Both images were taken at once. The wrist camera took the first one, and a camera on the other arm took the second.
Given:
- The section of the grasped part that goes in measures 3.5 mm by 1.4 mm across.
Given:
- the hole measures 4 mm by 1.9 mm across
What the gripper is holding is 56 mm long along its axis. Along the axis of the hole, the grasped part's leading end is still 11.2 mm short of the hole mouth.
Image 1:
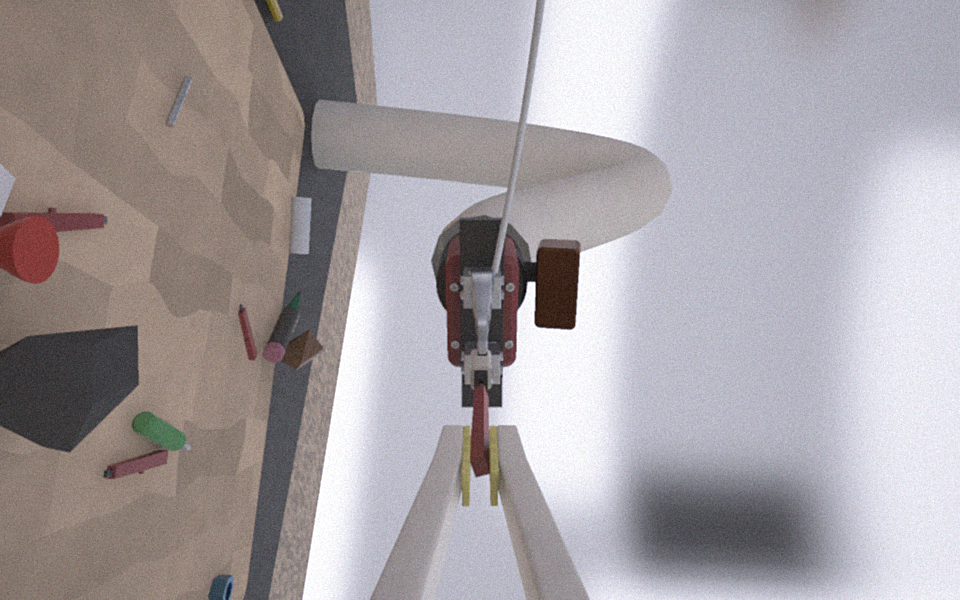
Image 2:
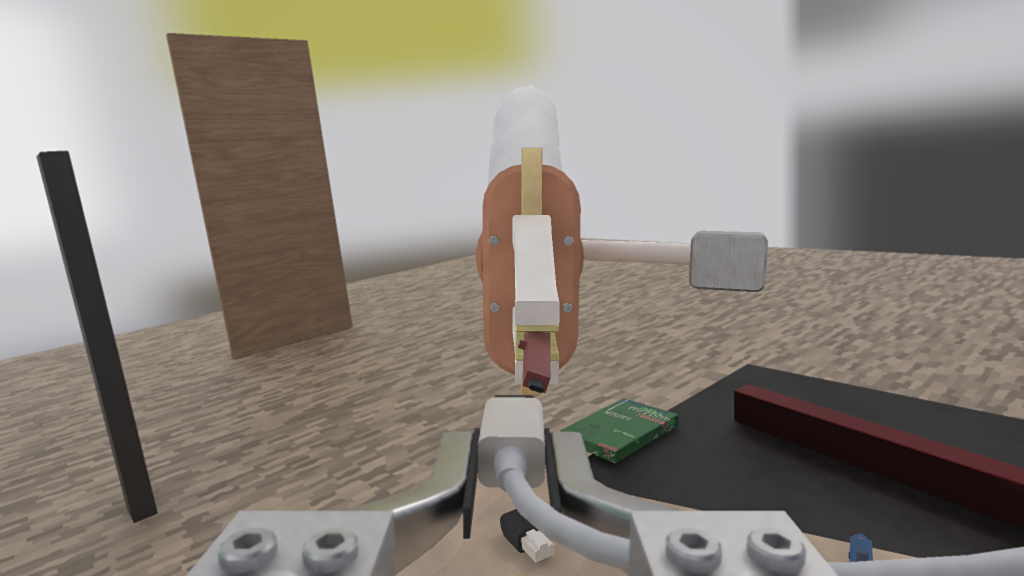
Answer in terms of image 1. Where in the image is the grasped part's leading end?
[481, 387]

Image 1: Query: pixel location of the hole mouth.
[481, 384]

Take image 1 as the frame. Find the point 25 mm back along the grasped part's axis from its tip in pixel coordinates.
[480, 417]

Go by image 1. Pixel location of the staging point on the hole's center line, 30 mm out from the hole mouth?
[481, 421]

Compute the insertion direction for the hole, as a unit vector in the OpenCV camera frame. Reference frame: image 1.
[0.00, -0.33, 0.94]

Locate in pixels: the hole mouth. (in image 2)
[514, 408]

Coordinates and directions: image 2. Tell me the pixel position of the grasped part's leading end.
[536, 388]

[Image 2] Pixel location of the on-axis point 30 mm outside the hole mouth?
[516, 364]

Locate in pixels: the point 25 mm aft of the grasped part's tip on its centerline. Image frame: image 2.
[536, 357]

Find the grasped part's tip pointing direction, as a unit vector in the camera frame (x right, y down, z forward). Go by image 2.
[-0.05, 0.16, -0.99]

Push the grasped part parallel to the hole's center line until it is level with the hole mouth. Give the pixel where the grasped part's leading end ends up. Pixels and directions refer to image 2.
[537, 407]

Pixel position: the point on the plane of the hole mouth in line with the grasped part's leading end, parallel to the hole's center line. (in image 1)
[481, 374]

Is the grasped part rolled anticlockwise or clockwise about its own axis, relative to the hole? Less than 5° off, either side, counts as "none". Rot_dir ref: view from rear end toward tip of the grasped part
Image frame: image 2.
Anticlockwise

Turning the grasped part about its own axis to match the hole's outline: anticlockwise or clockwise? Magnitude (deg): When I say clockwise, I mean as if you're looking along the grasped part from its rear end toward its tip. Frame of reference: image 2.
18° clockwise

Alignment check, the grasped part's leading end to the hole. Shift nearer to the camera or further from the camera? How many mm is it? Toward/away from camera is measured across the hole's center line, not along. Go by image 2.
0.2 mm further

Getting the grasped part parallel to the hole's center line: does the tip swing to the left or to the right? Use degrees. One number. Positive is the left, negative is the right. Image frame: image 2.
-1

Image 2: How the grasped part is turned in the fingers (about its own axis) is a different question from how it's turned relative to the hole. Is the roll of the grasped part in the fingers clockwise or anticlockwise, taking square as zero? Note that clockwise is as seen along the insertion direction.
Anticlockwise

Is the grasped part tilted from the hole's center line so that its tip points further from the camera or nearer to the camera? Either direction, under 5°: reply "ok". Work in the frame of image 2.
ok

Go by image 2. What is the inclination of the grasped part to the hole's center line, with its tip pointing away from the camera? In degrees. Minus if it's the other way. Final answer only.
-1

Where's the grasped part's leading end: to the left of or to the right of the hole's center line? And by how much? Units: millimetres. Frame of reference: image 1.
0.2 mm right

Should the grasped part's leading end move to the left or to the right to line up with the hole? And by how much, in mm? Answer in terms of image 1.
0.2 mm left
